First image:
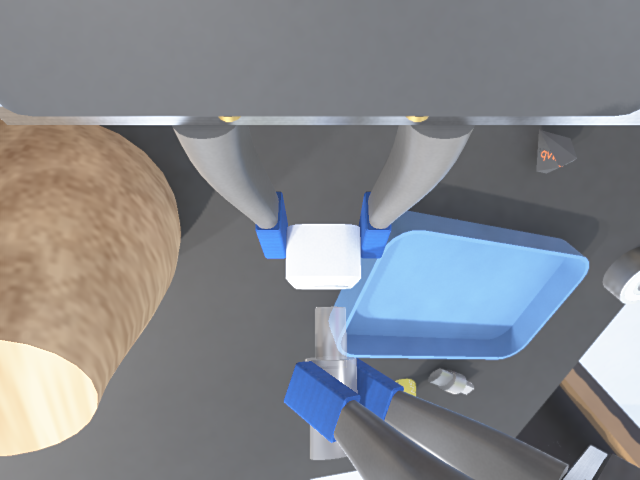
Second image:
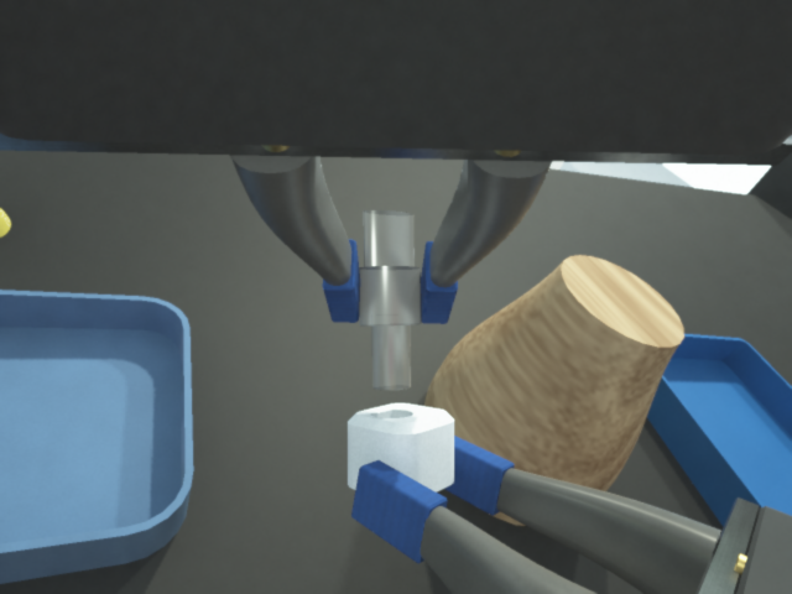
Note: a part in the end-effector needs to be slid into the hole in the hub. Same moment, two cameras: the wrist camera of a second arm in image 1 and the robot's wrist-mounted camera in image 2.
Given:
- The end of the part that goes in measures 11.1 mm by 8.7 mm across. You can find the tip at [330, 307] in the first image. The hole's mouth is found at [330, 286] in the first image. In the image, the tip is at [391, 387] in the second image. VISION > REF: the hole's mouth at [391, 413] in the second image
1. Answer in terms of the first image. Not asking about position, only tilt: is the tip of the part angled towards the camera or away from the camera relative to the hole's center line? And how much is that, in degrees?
1° towards
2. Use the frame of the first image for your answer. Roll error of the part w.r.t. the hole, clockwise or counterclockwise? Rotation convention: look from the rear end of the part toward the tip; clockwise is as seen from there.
clockwise
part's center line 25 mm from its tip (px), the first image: [331, 378]
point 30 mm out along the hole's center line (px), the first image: [331, 371]
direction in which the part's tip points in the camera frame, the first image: [-0.01, -0.98, 0.17]
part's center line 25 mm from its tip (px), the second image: [390, 301]
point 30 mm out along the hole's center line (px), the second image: [391, 310]
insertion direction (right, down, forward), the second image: [0.00, 1.00, 0.00]
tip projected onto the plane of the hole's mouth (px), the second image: [391, 413]
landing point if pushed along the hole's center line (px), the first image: [330, 286]
